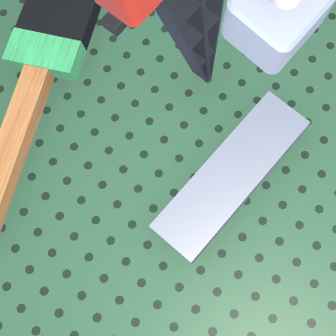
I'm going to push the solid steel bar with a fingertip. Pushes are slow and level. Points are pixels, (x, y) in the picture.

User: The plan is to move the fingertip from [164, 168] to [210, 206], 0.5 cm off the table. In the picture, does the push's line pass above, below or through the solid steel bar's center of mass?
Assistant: Below it

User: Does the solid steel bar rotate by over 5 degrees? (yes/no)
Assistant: yes
